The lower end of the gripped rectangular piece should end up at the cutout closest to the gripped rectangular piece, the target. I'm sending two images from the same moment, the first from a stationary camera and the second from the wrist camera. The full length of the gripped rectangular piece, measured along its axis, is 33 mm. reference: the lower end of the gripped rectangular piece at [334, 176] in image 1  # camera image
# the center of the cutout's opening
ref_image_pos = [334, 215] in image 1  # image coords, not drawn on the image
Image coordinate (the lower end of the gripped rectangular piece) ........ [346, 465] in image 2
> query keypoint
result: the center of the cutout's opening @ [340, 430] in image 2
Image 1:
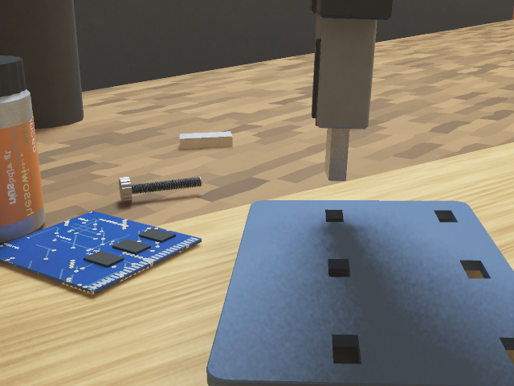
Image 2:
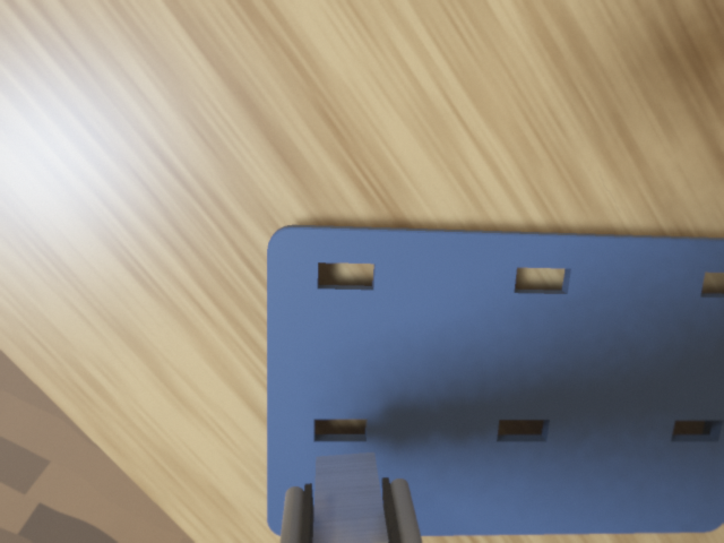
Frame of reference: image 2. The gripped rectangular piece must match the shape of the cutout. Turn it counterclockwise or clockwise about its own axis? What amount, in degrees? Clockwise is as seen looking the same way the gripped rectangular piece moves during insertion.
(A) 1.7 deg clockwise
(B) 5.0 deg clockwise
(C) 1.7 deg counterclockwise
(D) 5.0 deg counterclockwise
B
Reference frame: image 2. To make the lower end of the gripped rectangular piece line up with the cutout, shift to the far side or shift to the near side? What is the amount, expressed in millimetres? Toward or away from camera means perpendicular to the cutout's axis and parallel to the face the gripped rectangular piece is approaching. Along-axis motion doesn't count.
0.0 mm
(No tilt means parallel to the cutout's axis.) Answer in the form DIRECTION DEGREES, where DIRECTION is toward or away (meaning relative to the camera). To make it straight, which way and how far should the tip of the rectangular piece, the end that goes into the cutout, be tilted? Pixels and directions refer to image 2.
toward 3.1
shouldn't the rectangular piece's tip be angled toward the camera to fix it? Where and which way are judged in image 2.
yes
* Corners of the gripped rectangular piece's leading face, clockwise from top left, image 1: [325, 171], [340, 172], [344, 181], [329, 181]
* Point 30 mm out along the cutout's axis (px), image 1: [335, 139]
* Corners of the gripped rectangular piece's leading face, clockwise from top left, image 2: [318, 457], [372, 453], [373, 474], [319, 478]
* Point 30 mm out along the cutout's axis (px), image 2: [345, 504]
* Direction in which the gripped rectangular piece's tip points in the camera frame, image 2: [-0.06, -0.21, 0.98]
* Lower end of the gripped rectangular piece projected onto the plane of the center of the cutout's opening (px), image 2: [343, 430]
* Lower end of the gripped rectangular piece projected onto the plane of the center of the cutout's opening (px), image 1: [334, 216]
